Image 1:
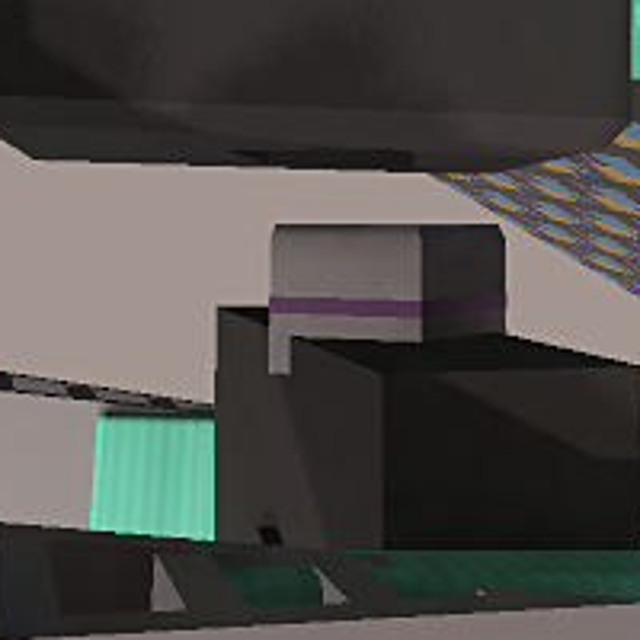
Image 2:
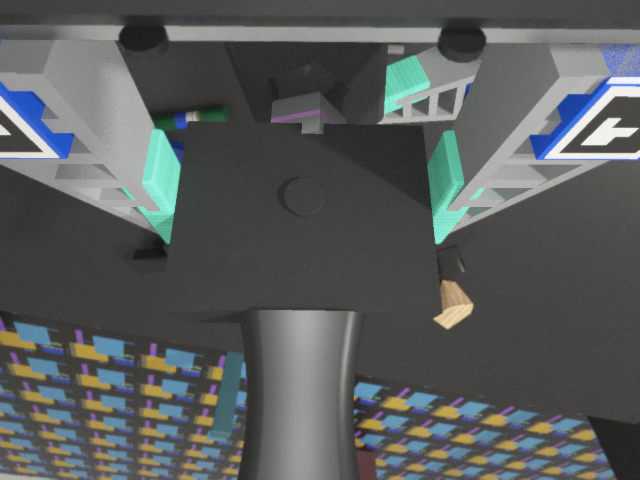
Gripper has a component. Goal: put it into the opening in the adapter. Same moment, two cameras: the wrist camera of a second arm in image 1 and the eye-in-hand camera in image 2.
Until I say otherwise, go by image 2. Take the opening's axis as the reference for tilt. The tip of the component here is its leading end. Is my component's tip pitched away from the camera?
No.

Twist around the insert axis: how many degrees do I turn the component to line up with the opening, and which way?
8.4°, counterclockwise

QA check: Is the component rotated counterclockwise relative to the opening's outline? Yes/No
No

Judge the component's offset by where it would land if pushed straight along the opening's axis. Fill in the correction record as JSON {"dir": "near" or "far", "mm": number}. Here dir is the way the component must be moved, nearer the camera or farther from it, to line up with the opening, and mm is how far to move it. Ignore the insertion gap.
{"dir": "near", "mm": 2}

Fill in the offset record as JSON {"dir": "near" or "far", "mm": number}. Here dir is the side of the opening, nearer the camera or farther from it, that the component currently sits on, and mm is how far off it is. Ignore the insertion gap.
{"dir": "far", "mm": 2}
